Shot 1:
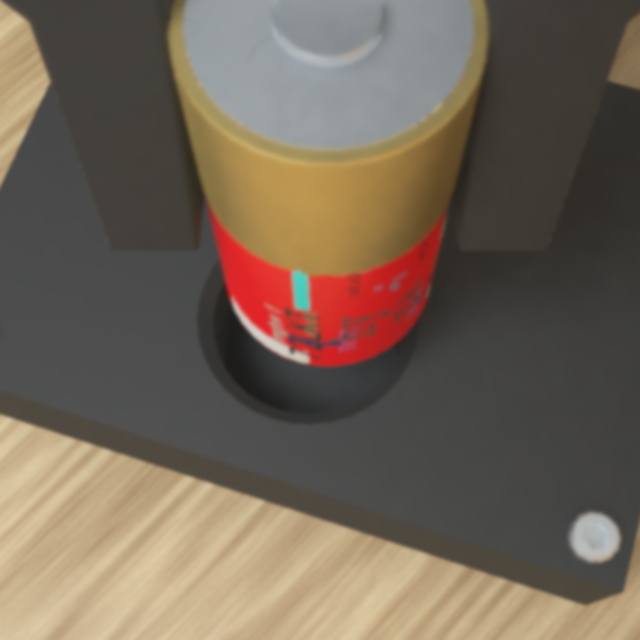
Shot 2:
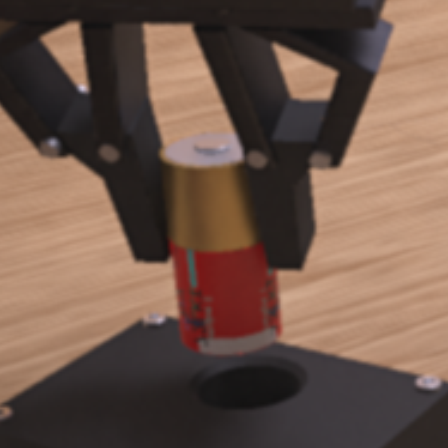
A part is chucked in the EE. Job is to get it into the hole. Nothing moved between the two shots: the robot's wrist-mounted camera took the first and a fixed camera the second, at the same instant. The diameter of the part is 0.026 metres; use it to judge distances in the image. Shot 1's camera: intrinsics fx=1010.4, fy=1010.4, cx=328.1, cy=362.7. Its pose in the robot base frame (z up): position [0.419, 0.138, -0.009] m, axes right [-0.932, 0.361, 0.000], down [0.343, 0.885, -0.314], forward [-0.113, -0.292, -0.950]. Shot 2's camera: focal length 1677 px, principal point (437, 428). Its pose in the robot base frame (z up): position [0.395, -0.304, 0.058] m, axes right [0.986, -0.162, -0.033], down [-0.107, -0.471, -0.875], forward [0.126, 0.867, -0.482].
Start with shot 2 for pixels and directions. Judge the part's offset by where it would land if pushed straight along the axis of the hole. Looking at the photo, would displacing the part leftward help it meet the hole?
No

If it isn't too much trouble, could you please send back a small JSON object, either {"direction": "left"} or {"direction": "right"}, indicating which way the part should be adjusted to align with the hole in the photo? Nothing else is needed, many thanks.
{"direction": "right"}
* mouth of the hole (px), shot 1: (308, 316)
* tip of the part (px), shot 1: (328, 270)
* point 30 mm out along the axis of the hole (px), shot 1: (303, 221)
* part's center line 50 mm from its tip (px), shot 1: (328, 20)
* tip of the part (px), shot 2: (232, 334)
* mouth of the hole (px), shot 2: (248, 381)
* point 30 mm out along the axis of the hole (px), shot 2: (238, 276)
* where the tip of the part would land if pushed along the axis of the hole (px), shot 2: (237, 382)
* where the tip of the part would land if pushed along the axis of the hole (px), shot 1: (328, 310)
